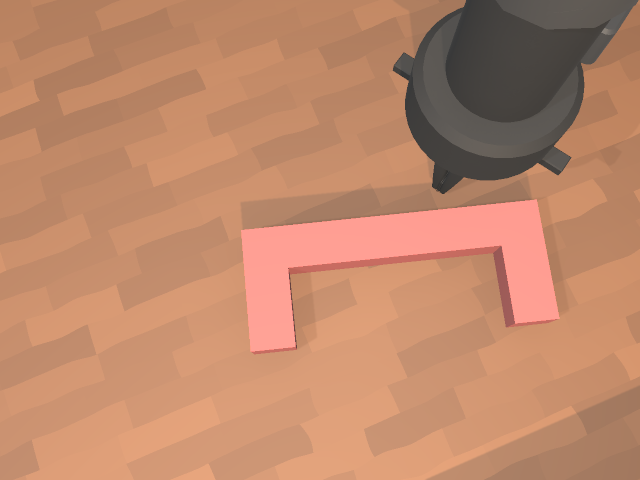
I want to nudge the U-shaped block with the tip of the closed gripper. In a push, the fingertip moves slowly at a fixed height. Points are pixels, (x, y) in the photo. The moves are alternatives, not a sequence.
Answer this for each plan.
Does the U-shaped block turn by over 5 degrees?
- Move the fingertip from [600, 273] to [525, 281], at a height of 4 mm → No.
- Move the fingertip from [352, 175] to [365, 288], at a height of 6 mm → Yes.
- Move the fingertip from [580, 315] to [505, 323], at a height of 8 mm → Yes.
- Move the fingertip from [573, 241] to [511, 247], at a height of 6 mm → No.
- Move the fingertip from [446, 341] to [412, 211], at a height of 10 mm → Yes.
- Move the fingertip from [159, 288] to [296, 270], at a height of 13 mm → No.
